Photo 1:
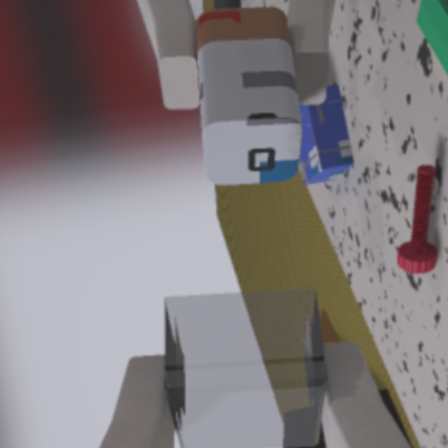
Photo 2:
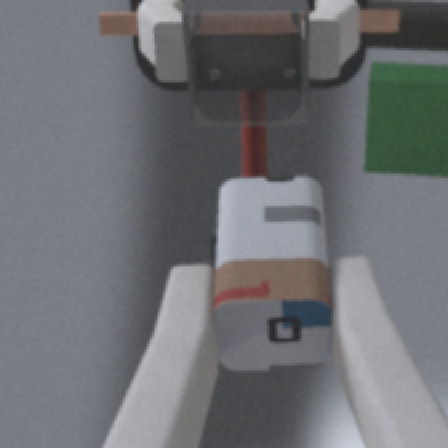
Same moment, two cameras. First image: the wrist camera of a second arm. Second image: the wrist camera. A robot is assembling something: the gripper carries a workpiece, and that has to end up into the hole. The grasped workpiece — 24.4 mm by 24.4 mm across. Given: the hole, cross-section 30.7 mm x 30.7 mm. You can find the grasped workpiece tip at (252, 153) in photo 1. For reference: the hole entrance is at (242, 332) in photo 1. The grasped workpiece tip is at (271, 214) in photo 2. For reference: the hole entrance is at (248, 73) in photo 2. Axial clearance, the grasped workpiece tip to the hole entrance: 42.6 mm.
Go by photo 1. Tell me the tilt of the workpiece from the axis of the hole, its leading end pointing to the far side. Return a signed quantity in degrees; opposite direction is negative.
6
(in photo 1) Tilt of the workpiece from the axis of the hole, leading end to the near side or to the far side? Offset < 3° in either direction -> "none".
Far side
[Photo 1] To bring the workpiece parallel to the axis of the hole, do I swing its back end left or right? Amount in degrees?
Right, 1°
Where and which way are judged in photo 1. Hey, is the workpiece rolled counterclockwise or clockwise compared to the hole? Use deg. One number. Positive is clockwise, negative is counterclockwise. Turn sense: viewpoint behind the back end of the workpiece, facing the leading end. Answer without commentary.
-1
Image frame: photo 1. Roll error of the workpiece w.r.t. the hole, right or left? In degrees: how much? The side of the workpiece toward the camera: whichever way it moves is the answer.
Right, 1°
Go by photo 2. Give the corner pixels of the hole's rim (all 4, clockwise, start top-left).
(187, 20), (304, 18), (302, 120), (196, 122)
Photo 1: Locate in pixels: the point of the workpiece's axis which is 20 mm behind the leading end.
(246, 93)
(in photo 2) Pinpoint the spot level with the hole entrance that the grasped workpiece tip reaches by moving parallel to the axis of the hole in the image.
(267, 124)
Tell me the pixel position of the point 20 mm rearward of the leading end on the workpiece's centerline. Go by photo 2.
(272, 275)
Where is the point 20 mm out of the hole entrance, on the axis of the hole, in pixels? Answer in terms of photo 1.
(238, 265)
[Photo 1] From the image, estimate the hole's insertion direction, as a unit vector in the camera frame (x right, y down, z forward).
[0.06, 0.85, -0.52]
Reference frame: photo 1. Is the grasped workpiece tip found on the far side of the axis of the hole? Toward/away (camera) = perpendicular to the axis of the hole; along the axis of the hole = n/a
No
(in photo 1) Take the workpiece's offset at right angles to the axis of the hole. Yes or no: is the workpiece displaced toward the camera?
Yes
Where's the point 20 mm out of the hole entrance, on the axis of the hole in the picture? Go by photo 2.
(248, 110)
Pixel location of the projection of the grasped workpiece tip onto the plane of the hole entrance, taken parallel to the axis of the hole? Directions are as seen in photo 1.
(263, 291)
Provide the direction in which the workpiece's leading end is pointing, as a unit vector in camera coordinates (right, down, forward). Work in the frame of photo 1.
[0.08, 0.90, -0.42]
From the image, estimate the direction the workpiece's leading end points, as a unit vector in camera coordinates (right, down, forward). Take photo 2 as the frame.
[-0.03, -0.73, 0.68]
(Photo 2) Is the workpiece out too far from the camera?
Yes
